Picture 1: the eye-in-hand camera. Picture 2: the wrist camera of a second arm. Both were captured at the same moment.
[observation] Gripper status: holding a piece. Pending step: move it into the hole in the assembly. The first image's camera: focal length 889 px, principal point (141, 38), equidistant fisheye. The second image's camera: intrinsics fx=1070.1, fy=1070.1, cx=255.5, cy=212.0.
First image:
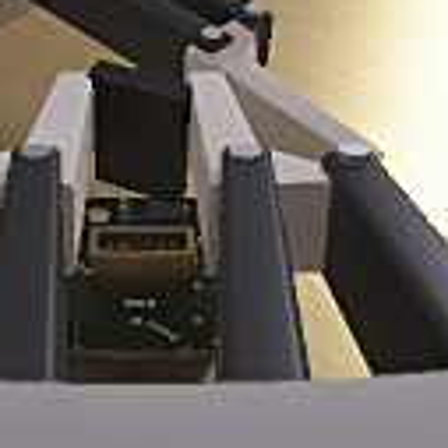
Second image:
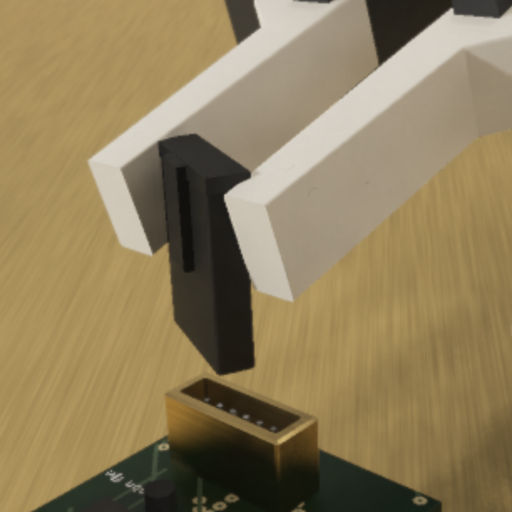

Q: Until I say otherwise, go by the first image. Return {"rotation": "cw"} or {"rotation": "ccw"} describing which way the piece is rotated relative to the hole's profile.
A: {"rotation": "cw"}
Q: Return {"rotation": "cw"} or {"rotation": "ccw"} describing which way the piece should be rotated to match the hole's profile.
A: {"rotation": "ccw"}
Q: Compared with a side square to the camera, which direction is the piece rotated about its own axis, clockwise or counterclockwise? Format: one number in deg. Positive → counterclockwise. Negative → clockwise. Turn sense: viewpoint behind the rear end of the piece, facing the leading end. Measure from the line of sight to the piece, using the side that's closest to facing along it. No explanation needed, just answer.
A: -25
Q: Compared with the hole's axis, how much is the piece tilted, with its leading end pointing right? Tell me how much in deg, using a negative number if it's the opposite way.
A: 0
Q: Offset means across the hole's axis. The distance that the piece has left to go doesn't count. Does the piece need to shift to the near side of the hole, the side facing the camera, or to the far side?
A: near
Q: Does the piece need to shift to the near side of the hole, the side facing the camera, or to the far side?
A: near
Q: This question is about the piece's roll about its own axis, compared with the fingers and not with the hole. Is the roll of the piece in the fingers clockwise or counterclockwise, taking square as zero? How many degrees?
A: clockwise, 26 degrees
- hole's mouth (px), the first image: (142, 240)
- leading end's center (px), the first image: (140, 185)
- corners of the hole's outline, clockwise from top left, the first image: (97, 230), (187, 231), (188, 249), (96, 249)
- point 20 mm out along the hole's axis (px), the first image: (142, 164)
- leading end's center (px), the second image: (212, 344)
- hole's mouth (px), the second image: (238, 404)
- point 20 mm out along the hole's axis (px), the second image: (230, 267)
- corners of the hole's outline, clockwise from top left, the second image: (178, 391), (205, 377), (302, 417), (276, 434)
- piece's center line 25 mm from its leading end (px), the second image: (200, 157)
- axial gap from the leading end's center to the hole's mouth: 10.8 mm
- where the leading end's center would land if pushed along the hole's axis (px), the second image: (217, 417)
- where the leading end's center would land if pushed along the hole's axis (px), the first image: (140, 225)
